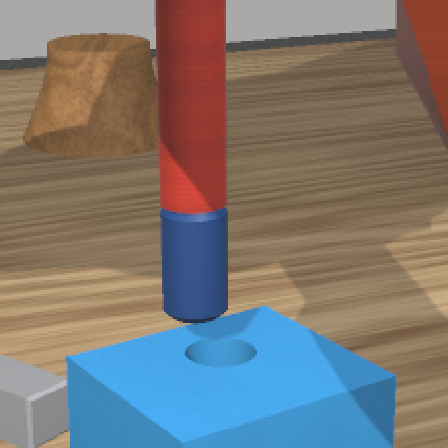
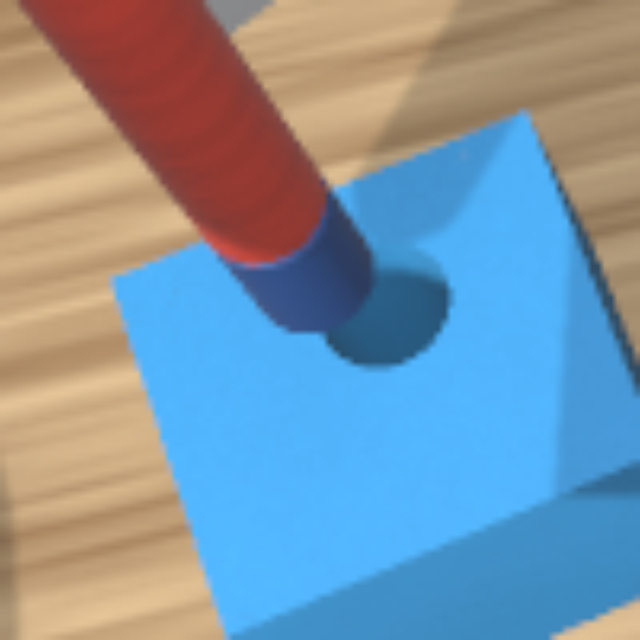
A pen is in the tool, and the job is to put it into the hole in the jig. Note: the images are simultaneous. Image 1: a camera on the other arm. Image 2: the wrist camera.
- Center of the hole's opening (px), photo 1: (220, 352)
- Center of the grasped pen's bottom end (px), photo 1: (195, 314)
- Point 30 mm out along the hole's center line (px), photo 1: (219, 118)
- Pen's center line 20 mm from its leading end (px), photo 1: (192, 157)
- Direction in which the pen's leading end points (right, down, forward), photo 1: [0.01, 0.95, 0.31]
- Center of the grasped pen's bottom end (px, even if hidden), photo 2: (318, 281)
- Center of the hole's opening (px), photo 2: (384, 305)
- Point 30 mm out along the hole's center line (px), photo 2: (271, 138)
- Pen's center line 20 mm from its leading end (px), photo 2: (237, 170)
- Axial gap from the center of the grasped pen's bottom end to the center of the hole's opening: 5.4 mm
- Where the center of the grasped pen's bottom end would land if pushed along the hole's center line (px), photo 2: (337, 308)
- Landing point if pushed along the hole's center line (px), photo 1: (195, 354)
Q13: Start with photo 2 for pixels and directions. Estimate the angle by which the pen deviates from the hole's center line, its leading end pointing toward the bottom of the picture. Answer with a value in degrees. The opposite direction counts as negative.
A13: 0
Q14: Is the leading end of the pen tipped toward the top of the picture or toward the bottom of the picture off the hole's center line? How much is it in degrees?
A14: 0°
